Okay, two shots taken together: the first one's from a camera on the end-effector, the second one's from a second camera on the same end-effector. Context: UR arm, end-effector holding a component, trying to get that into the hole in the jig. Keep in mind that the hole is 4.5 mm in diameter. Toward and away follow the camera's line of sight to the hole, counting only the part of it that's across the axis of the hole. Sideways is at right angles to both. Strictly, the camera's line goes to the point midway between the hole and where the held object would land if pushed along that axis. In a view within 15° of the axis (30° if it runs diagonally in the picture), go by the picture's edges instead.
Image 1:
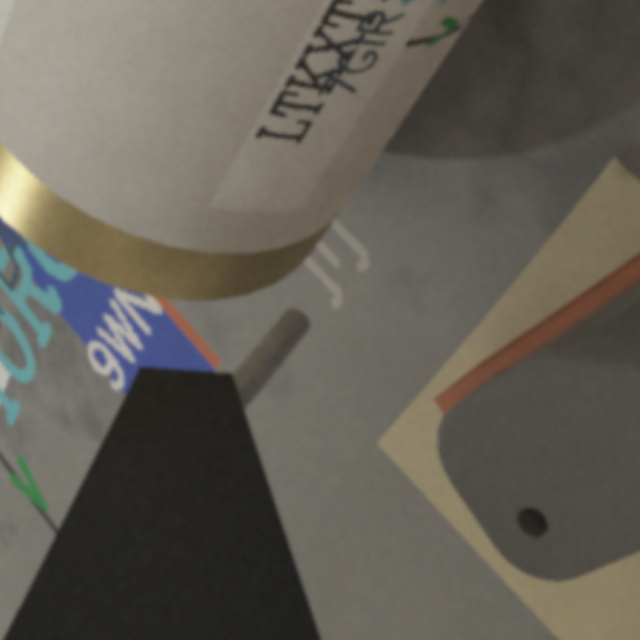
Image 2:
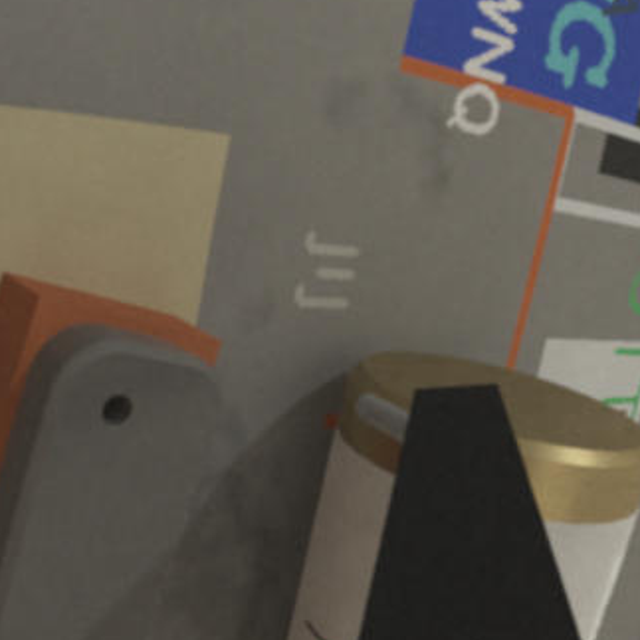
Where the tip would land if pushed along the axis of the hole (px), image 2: (345, 395)

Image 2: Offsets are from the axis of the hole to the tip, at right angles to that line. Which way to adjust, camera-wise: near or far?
Near.
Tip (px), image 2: (367, 406)
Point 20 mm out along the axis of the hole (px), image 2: (193, 468)
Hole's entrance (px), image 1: (532, 522)

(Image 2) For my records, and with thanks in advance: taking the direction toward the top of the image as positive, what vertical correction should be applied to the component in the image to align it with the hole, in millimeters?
-19.3 mm

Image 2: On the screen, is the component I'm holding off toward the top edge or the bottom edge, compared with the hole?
top

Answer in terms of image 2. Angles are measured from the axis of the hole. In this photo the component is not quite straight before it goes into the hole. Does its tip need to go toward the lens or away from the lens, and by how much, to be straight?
Toward the lens, 16°

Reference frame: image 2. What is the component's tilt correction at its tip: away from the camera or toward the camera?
The tip needs 16° toward the camera.
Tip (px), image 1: (297, 320)
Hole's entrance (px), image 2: (117, 411)
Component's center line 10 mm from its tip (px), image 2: (397, 423)
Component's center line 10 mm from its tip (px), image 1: (258, 367)
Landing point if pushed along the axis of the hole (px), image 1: (321, 306)
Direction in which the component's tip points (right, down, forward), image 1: [0.53, -0.49, 0.69]
